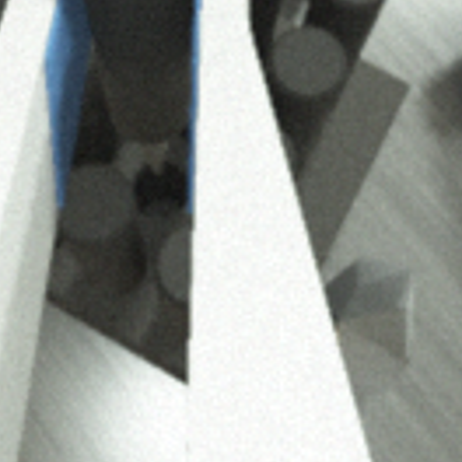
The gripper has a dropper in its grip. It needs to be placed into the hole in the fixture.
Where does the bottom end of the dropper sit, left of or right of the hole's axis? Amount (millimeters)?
Left, 0.3 mm
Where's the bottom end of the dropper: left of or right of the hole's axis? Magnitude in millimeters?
Left, 0.3 mm
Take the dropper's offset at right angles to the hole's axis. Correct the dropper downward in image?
No
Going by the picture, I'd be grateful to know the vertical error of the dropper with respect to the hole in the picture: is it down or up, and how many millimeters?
Down, 2.1 mm
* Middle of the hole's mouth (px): (160, 189)
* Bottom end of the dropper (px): (156, 170)
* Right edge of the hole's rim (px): (189, 189)
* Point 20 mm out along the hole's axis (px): (159, 169)
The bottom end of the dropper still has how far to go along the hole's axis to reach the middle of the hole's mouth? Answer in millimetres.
Hard to tell from nearly end-on: roughly 25 to 49 mm. A look from the side would help.
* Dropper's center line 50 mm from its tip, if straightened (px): (149, 98)
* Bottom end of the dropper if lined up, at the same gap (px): (158, 160)
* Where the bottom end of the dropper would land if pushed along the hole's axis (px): (159, 198)
